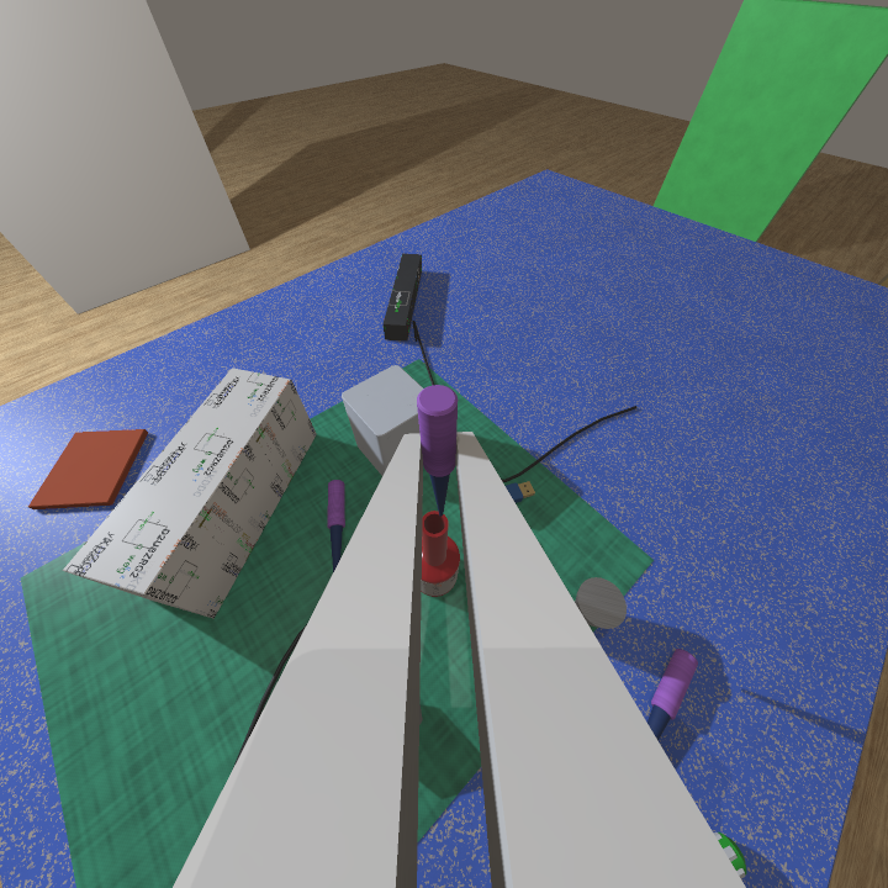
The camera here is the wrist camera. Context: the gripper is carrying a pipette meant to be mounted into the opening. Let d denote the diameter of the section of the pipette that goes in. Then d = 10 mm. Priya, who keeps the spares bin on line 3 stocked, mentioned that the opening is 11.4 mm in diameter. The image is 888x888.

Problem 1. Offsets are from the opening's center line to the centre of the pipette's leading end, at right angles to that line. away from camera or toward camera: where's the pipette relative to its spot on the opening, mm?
away from camera, 2.7 mm
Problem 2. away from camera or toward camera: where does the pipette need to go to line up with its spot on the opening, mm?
toward camera, 2.7 mm
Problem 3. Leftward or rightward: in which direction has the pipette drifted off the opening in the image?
Rightward
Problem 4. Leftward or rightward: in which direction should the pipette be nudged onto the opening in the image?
Leftward
